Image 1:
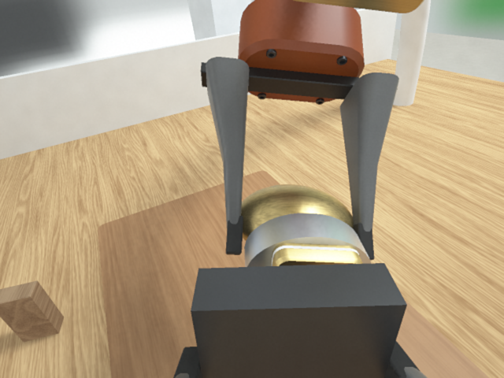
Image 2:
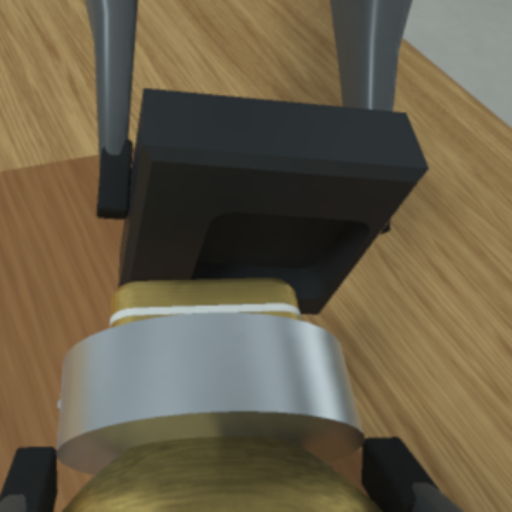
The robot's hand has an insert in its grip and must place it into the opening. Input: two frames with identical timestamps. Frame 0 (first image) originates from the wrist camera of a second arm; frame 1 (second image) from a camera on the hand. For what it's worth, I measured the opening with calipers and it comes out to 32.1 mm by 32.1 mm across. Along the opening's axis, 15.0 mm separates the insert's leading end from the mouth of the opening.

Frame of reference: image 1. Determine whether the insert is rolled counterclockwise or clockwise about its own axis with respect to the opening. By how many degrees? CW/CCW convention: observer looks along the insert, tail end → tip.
counterclockwise, 7°

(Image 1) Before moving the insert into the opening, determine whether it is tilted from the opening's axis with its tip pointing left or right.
right

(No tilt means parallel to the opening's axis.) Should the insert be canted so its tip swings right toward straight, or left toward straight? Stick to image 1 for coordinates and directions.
Left

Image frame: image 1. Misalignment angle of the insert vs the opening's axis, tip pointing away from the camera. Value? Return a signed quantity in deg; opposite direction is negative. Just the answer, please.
1
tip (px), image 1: (313, 292)
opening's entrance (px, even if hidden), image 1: (269, 332)
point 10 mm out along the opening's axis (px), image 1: (268, 307)
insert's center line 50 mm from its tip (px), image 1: (292, 213)
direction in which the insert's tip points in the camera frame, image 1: [0.05, 0.51, -0.86]
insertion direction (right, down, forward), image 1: [0.01, 0.49, -0.87]
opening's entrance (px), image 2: (273, 260)
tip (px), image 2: (198, 320)
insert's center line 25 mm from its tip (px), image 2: (211, 464)
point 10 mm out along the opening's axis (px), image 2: (280, 304)
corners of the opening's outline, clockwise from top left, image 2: (214, 210), (377, 222), (320, 300), (185, 292)
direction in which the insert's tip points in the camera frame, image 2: [-0.04, -0.75, 0.66]
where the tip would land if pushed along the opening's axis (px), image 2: (194, 252)
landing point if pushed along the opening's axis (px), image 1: (322, 328)

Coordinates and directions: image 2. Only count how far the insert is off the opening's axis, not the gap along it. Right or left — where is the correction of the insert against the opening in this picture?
Right

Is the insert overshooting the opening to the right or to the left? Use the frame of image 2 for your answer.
left
